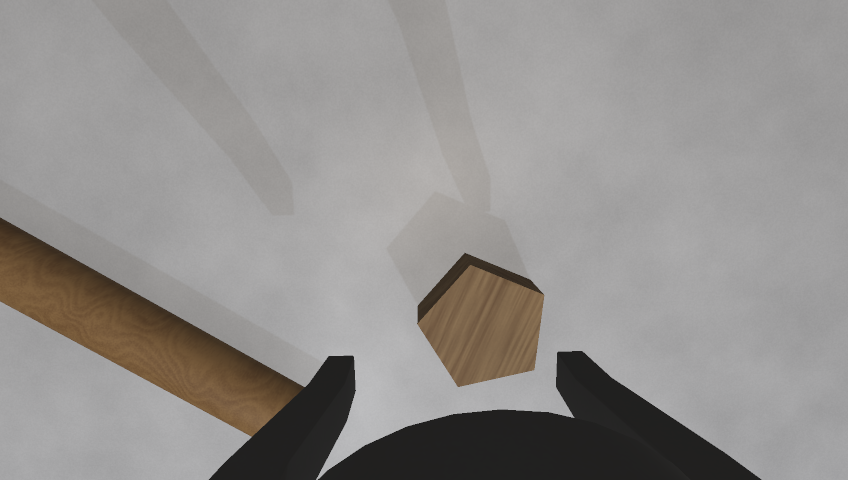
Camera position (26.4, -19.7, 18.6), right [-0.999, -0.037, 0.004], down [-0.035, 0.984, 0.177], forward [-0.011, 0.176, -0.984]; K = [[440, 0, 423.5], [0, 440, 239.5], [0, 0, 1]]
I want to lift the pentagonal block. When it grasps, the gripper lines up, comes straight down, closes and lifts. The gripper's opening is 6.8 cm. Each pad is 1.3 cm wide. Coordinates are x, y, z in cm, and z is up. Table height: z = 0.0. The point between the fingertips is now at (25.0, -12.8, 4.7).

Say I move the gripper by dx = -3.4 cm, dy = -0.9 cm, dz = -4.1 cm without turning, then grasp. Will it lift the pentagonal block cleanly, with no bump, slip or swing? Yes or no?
No
